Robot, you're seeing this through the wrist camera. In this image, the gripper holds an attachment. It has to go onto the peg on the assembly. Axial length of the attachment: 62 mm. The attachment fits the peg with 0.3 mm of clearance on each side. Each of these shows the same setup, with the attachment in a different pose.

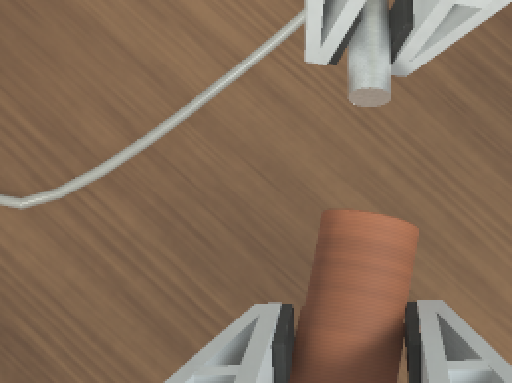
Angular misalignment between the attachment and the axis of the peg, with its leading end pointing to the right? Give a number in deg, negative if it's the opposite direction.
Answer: 11
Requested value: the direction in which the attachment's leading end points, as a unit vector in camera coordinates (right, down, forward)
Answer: [0.17, -0.96, 0.20]

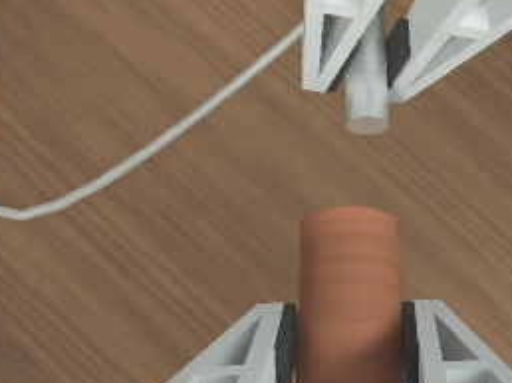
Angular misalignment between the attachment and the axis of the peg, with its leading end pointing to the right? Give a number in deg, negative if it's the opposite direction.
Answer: 0
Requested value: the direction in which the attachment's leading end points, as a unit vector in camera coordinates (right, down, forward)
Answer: [-0.02, -0.94, 0.35]

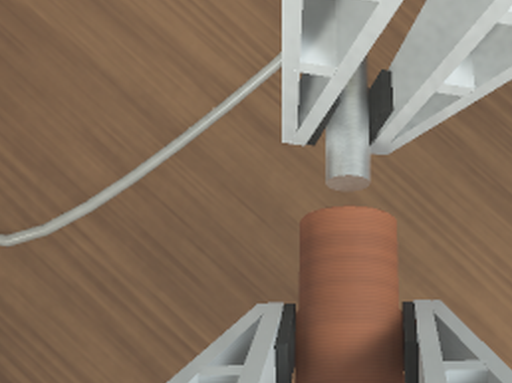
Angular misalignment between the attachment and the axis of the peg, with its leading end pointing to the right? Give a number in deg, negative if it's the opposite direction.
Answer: 0
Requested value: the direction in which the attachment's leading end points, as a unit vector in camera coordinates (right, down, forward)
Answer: [-0.02, -0.94, 0.35]
